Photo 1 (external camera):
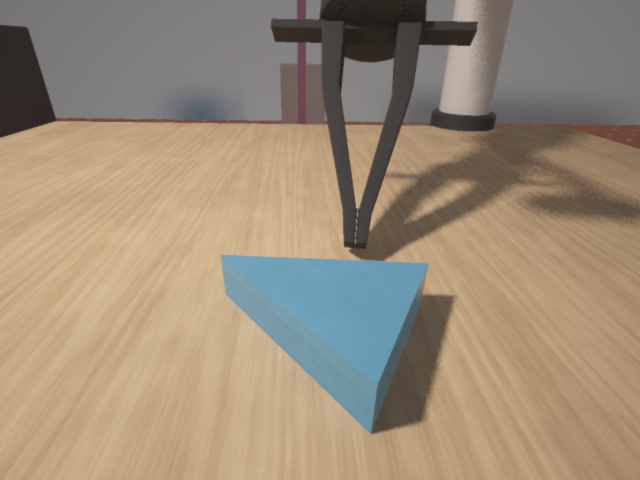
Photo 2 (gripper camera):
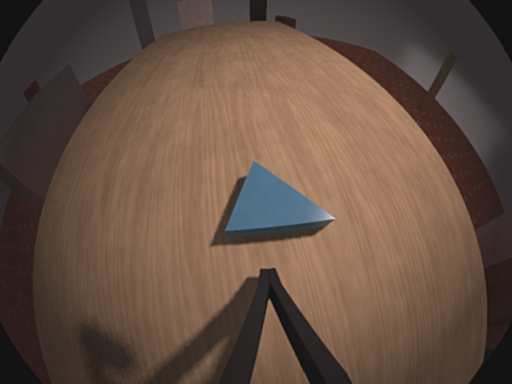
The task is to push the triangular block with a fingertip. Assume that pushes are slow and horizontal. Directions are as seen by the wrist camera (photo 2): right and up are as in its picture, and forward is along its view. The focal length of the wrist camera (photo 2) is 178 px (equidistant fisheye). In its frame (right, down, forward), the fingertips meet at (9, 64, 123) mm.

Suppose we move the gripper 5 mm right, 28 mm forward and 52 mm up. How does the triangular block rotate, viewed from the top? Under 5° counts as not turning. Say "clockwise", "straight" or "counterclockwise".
straight

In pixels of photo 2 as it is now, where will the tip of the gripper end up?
(271, 206)

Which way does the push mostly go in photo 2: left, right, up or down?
up

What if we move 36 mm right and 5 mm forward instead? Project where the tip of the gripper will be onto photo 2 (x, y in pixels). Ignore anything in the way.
(312, 271)
